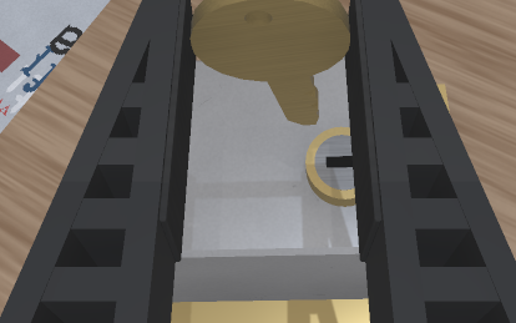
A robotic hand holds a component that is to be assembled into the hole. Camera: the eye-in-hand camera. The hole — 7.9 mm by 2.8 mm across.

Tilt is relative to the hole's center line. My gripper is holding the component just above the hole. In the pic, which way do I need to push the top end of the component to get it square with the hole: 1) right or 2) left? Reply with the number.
1

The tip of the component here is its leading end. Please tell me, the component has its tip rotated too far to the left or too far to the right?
Too far to the right.

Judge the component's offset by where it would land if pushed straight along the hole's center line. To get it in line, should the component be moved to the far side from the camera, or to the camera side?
To the far side from the camera, 6.1 mm.

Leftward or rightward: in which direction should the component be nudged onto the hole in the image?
Rightward

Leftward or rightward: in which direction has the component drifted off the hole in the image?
Leftward
